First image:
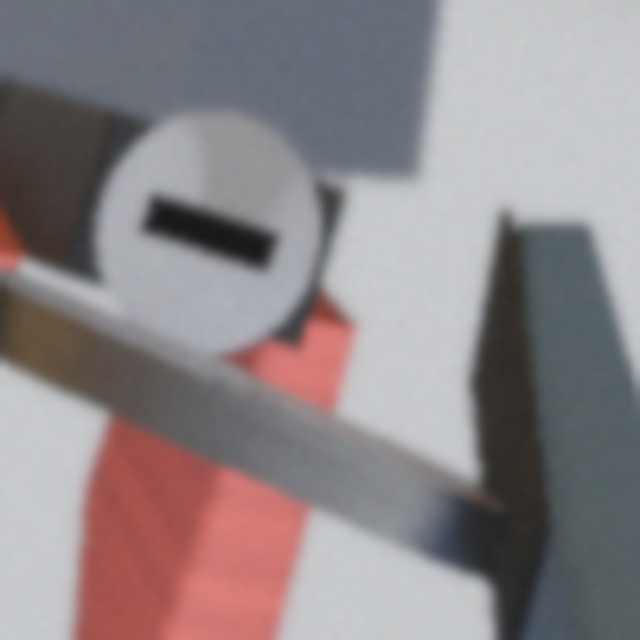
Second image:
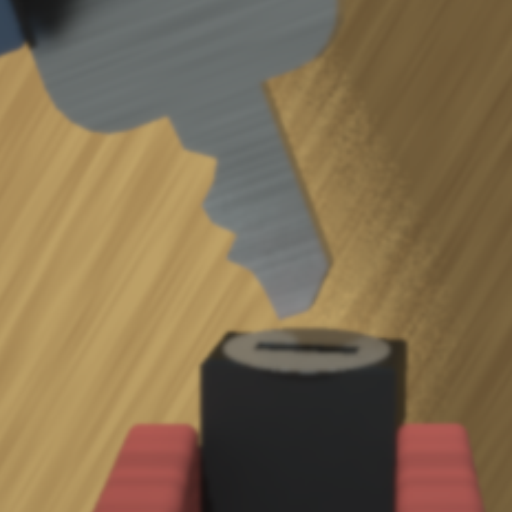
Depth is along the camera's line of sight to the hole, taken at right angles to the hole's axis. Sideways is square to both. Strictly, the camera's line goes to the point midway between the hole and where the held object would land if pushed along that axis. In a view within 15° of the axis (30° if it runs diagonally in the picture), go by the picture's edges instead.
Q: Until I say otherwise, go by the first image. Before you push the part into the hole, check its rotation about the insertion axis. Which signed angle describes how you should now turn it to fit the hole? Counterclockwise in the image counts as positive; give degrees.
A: +6°
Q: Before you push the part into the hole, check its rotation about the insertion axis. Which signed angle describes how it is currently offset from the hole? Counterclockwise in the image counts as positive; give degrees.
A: -6°
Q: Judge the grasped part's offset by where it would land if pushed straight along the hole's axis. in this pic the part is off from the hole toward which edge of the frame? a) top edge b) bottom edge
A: b
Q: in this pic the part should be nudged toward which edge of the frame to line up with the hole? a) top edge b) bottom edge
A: a
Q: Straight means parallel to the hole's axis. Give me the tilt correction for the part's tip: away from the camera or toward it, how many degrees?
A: Toward the camera, 22°
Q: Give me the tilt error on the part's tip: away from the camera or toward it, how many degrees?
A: Away from the camera, 22°
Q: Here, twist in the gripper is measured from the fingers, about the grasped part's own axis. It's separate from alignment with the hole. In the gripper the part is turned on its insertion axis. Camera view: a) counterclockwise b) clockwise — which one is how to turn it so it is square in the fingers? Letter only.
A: a
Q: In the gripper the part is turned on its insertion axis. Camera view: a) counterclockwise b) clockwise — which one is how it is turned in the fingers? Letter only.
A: b
